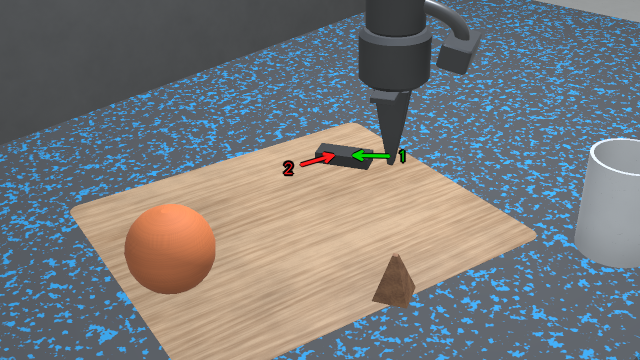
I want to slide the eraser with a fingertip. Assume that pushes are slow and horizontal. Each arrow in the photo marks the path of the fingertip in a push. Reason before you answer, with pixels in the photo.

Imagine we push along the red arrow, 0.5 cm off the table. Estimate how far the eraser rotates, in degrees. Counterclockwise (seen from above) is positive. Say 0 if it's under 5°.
Center of mass: [344, 156]
Path: [301, 164] to [332, 155]
Looking along the push, its line passes 1.1 cm left of the center of mass.
Pushing on the left turns it clockwise.
Answer: -30
